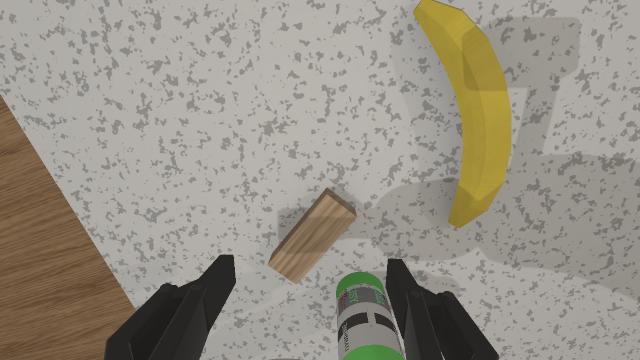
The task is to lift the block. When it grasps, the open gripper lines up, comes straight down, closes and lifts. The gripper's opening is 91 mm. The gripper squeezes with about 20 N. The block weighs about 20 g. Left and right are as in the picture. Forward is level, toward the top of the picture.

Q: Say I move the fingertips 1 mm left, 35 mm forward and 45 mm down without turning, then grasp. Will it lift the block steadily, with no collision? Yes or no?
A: No

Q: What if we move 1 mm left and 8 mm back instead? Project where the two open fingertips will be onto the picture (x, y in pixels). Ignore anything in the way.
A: [234, 280] and [384, 284]

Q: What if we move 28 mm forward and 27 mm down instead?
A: [245, 209] and [380, 211]

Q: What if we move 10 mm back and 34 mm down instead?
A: [252, 253] and [375, 256]

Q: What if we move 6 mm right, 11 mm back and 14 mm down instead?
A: [252, 271] and [389, 275]
